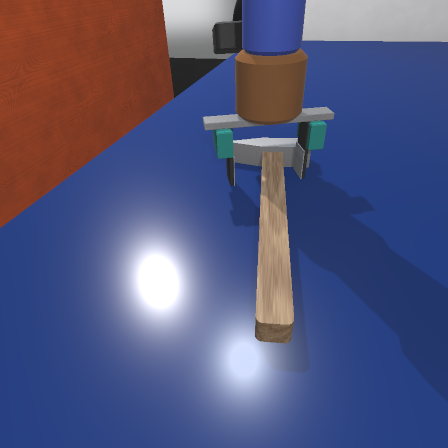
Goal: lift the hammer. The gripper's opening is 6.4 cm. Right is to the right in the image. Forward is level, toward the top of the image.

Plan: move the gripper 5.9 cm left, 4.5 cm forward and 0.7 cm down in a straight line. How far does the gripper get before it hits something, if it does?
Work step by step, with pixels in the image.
Path of the gripper's tip: (265, 176) to (207, 164)
Height above the table: 0.4 cm to -0.3 cm
After 1.3 cm, a finger hits the hammer at (282, 153).
Answer: About 1.3 cm
